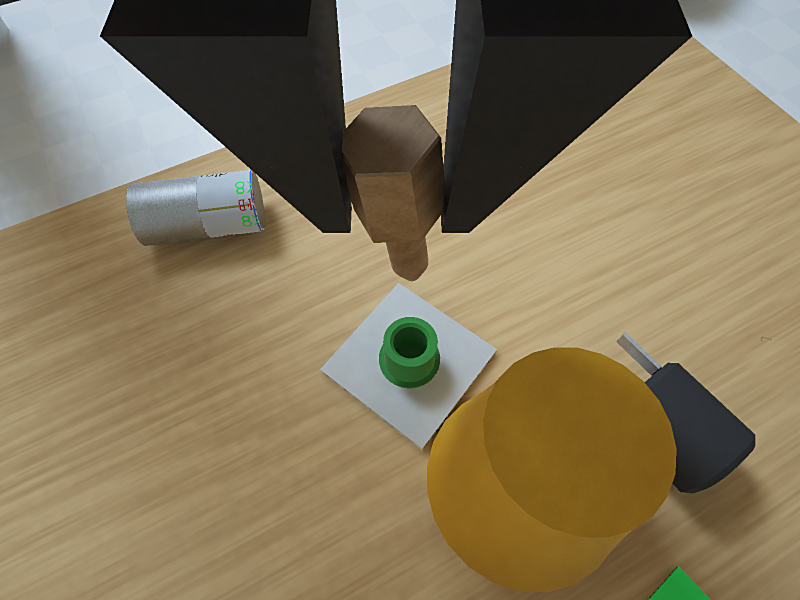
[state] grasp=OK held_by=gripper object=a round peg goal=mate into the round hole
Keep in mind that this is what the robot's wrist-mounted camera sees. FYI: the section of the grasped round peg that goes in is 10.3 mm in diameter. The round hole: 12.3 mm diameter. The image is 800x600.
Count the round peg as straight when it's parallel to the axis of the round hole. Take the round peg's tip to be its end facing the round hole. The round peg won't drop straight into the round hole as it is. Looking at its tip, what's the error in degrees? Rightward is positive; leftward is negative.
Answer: +7°
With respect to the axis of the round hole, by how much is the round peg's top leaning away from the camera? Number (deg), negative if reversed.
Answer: 0
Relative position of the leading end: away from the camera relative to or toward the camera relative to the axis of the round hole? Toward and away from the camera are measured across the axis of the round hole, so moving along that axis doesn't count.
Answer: Away
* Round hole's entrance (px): (410, 341)
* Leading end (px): (412, 273)
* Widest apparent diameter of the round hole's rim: 35 px
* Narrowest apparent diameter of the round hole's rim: 31 px
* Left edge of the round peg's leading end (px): (403, 274)
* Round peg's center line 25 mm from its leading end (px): (401, 219)
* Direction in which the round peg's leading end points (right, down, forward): [0.13, 0.48, 0.87]
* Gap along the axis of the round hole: 44 mm
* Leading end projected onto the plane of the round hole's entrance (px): (408, 339)
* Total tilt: 7°
